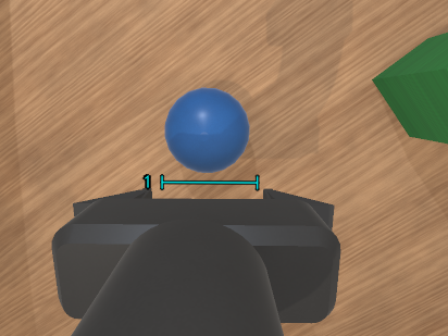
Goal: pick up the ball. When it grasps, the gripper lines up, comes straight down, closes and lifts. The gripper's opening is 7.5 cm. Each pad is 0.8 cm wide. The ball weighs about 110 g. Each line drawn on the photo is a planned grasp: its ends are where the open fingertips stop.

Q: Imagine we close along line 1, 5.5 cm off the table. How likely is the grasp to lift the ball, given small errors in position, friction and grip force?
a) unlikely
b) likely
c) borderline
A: a
